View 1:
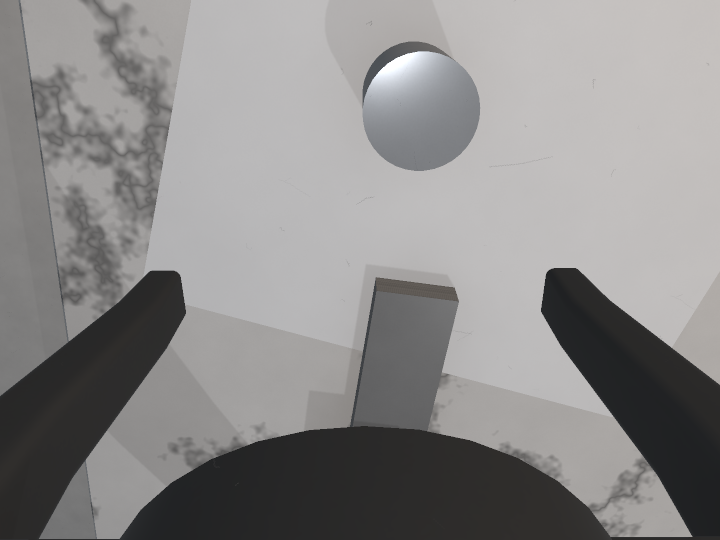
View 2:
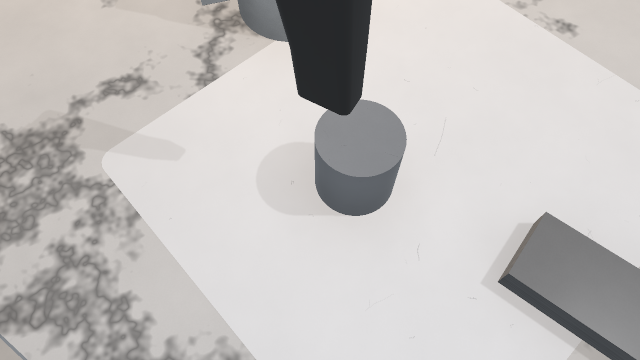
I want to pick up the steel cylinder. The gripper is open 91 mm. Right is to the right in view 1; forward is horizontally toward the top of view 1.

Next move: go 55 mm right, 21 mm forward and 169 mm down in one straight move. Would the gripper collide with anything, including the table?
Yes
